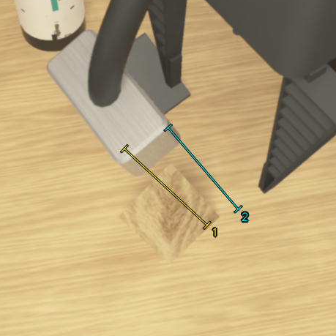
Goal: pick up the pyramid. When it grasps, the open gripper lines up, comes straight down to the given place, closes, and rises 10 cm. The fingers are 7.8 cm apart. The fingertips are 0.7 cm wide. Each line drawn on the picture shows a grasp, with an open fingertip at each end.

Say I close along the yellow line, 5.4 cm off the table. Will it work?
Yes.
